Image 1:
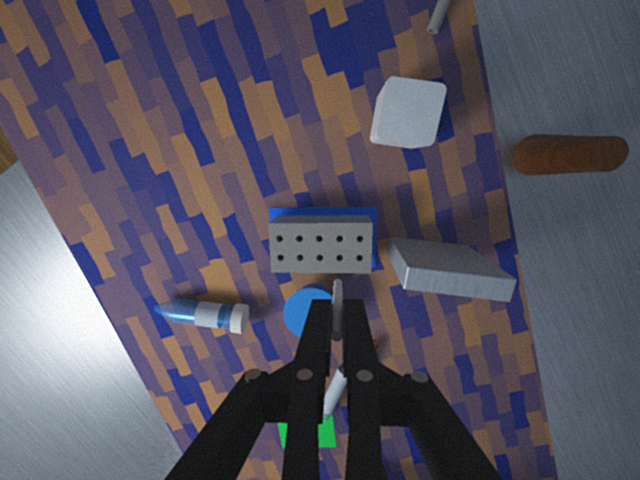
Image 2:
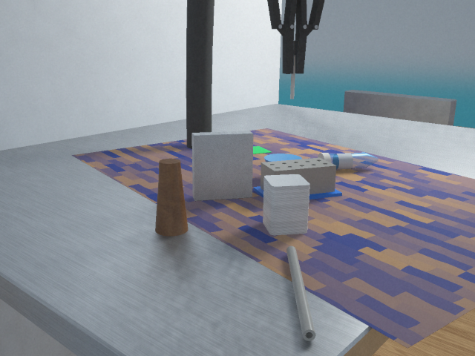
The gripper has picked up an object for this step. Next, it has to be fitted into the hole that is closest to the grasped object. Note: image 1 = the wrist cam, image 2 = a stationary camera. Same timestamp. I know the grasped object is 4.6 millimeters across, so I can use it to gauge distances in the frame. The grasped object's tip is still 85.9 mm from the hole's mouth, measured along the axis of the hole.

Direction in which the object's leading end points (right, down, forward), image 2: [-0.01, 0.96, 0.29]
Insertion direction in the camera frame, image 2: [-0.01, 0.96, 0.29]
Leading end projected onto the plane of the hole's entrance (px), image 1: x=339, y=241

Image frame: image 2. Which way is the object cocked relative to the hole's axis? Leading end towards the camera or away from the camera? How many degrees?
0°
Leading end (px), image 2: x=292, y=98
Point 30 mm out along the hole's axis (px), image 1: x=339, y=249

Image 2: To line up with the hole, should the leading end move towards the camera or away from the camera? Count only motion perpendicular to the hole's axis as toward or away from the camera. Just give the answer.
Towards

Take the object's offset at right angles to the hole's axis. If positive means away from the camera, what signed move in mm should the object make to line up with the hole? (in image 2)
-2 mm
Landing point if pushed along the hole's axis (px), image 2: x=289, y=166

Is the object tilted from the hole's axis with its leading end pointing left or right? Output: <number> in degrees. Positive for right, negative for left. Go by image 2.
0
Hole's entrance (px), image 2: x=289, y=166
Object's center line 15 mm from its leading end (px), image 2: x=292, y=86
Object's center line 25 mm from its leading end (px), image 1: x=337, y=303
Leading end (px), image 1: x=338, y=282
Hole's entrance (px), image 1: x=339, y=238
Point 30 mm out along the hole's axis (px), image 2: x=290, y=143
